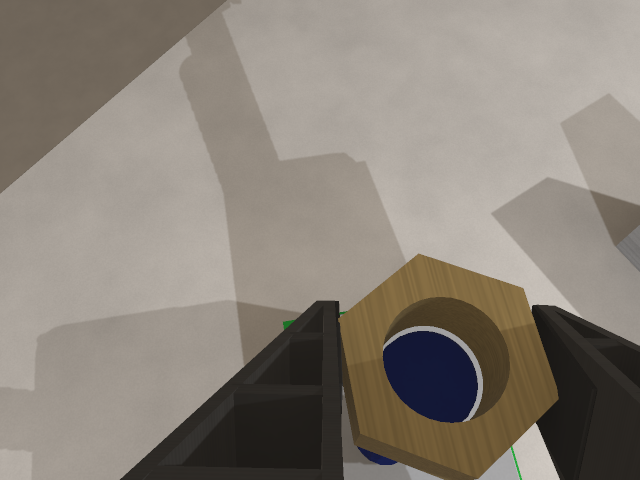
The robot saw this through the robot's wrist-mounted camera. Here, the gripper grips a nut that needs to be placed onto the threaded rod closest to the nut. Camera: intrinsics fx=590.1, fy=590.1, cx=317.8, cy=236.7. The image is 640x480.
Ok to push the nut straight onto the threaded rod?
Yes. It's lined up and straight, so slide it straight on.
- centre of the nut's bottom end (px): (428, 378)
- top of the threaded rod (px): (427, 379)
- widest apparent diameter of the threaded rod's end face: 100 px
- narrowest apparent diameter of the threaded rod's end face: 92 px
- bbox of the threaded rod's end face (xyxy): [379, 332, 475, 429]
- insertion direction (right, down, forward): [0.00, 0.42, 0.91]
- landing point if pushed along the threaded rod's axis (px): (427, 379)
